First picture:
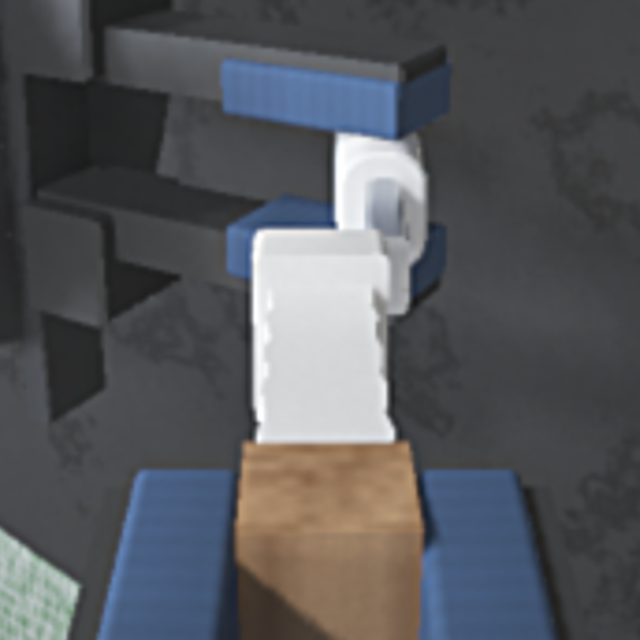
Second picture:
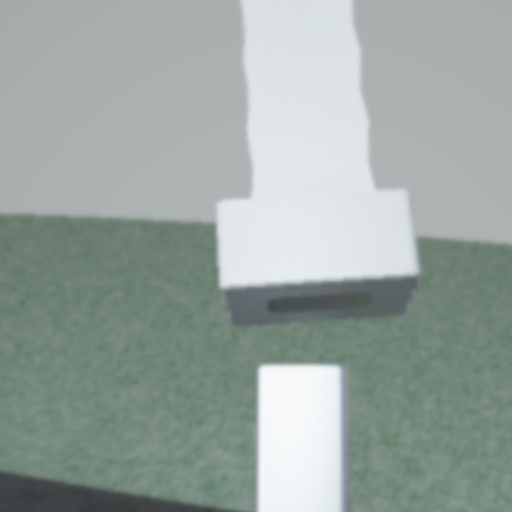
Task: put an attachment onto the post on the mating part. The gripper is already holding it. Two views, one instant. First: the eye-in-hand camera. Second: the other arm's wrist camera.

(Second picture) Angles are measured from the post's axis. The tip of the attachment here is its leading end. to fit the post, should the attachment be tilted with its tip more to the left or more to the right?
left

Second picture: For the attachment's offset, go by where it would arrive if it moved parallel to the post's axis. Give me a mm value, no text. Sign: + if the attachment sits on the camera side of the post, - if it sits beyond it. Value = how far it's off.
8

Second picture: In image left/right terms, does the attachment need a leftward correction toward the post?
Yes

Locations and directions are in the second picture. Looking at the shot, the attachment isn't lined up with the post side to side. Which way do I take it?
Left
